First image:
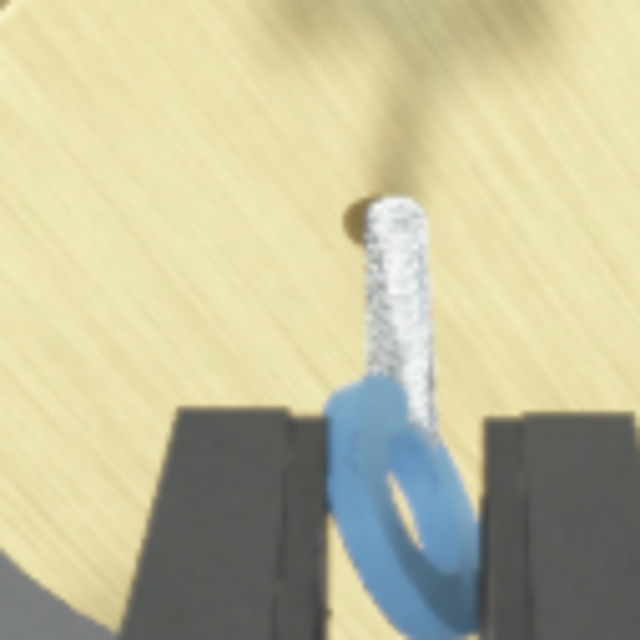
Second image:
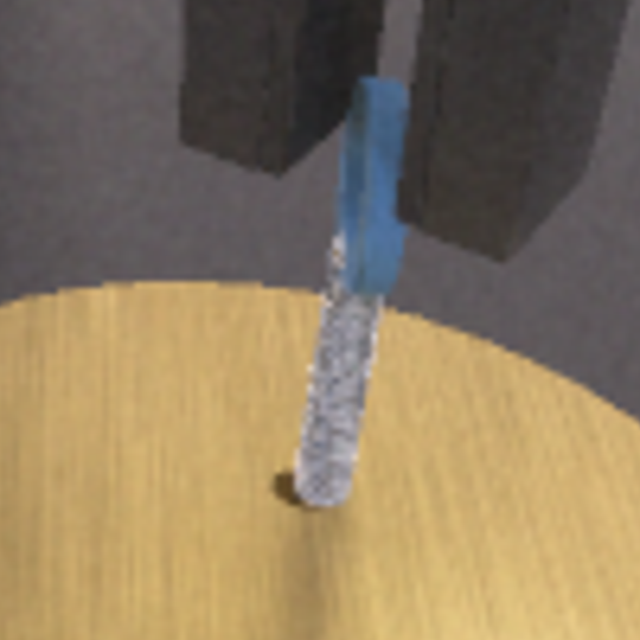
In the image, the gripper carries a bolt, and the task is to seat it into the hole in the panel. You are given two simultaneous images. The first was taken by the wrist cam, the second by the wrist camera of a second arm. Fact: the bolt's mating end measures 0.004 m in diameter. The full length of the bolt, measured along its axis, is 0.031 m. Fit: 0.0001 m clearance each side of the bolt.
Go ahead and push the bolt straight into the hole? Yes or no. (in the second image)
No. Shift the bolt 1.3 mm left. Then guide it straight in.
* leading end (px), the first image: x=395, y=220
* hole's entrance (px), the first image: x=376, y=223
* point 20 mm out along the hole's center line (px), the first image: x=368, y=457
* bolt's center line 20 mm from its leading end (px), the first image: x=403, y=454
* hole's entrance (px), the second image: x=302, y=488
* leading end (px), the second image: x=321, y=490
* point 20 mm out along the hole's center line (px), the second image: x=334, y=234
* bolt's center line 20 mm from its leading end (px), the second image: x=363, y=239
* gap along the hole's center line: 0.2 mm
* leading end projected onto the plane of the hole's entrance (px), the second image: x=320, y=493
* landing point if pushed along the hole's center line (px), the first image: x=395, y=218
